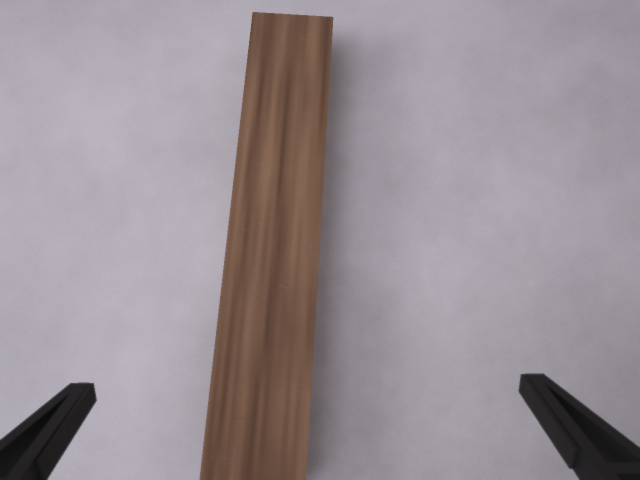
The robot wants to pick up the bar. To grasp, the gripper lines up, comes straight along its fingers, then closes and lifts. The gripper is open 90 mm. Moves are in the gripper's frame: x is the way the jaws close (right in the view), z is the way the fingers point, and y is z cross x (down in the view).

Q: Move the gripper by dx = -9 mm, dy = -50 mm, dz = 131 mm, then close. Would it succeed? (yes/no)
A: no

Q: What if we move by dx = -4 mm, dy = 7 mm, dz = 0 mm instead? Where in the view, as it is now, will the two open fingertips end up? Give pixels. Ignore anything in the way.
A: (79, 420) and (495, 411)

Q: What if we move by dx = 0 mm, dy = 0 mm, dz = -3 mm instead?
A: (90, 399) and (524, 389)

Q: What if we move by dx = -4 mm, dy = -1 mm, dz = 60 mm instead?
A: (155, 278) and (434, 273)

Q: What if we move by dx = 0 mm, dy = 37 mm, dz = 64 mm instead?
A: (181, 372) and (435, 367)

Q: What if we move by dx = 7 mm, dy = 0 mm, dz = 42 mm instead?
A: (175, 303) and (484, 298)
